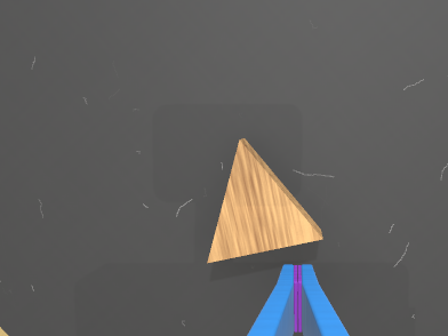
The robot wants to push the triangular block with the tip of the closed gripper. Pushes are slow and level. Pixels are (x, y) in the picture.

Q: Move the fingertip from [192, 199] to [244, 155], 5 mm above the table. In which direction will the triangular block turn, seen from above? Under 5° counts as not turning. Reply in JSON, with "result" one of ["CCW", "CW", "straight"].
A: {"result": "CW"}
